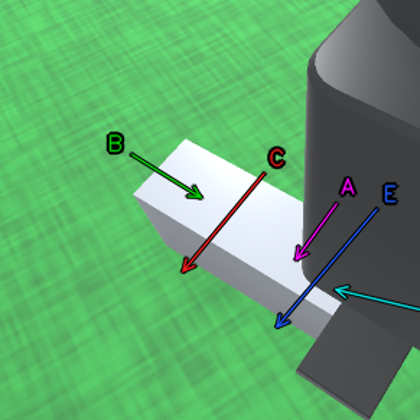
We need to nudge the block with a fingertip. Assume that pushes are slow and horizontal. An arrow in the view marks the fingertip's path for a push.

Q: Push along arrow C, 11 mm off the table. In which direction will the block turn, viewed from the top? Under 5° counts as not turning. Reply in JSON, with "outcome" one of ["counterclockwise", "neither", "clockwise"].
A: {"outcome": "counterclockwise"}
